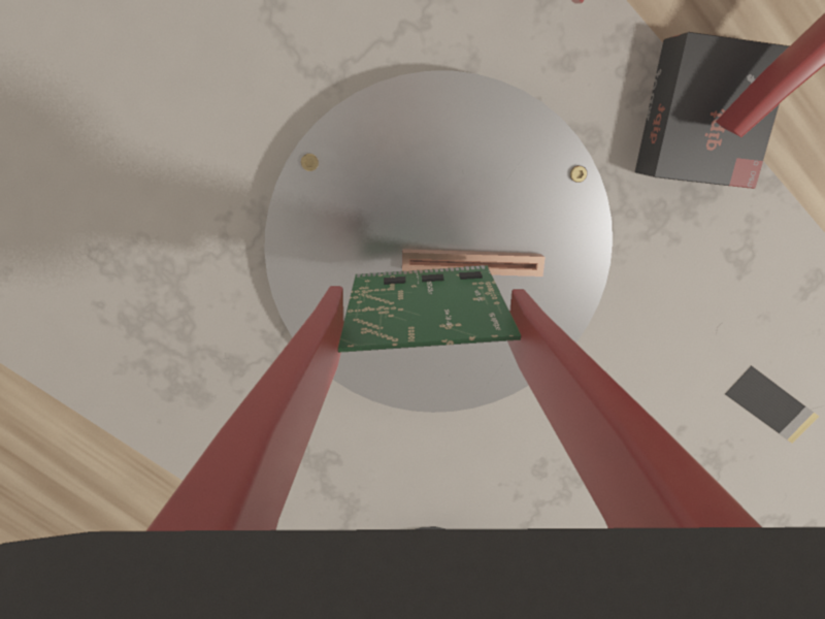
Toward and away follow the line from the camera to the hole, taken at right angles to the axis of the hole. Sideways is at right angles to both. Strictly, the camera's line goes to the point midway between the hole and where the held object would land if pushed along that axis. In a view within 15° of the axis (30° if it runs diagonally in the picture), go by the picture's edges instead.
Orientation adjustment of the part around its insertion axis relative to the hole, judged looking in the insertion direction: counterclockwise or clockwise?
clockwise
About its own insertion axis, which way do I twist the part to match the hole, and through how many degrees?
Clockwise, through 6 degrees.
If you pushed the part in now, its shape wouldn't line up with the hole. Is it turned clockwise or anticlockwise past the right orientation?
It's turned anticlockwise past it.
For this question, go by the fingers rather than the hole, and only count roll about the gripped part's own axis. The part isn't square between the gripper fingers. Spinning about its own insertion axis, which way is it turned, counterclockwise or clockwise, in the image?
counterclockwise
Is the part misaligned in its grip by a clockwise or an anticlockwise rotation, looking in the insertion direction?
Anticlockwise
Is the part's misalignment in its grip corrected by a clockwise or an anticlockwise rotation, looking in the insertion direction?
Clockwise
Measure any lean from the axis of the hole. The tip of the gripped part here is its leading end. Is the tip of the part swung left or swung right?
It's swung right.
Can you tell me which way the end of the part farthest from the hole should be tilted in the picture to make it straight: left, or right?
Right
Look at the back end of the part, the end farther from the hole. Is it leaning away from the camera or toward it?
Away
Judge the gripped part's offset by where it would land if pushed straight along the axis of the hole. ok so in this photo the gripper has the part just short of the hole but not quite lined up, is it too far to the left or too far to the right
too far to the left
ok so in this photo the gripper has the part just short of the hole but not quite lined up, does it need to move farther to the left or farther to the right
farther to the right
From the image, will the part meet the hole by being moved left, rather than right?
No
